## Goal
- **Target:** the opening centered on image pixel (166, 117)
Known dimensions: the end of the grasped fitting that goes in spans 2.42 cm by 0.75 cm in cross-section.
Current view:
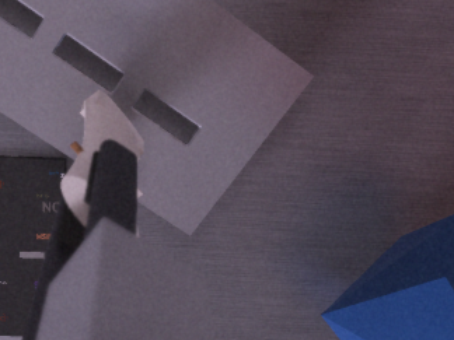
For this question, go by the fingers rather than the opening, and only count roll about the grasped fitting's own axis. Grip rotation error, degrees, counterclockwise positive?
-16°

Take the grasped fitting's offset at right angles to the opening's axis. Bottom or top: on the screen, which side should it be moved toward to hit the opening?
bottom

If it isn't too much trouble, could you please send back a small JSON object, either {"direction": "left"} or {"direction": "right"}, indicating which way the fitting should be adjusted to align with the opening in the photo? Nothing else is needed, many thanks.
{"direction": "right"}

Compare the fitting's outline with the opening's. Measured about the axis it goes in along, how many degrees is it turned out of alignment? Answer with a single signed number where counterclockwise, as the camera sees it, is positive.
-16 degrees

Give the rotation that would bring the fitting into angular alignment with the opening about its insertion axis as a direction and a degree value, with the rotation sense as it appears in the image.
anticlockwise 16 deg

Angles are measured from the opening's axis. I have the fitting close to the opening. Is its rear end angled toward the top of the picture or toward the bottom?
Bottom
